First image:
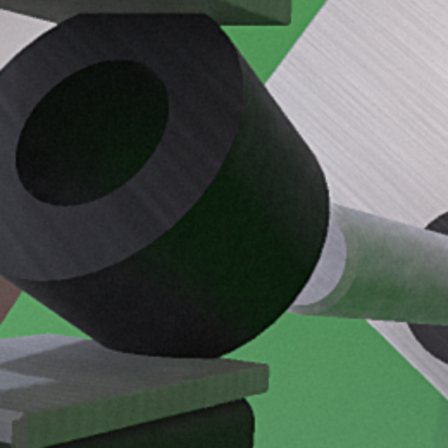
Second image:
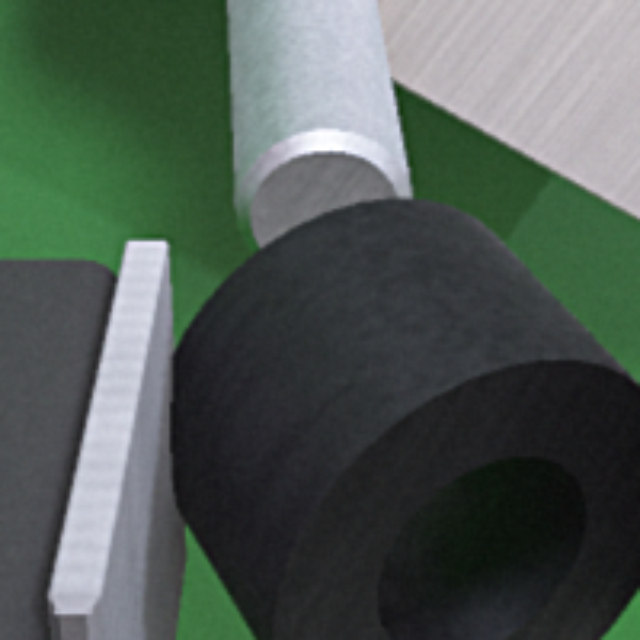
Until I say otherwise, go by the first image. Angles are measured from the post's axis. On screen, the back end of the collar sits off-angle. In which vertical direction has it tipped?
Up
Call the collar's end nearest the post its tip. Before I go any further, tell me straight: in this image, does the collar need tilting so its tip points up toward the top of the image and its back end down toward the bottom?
Yes
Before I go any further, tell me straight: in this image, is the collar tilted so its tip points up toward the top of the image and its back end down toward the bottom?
No
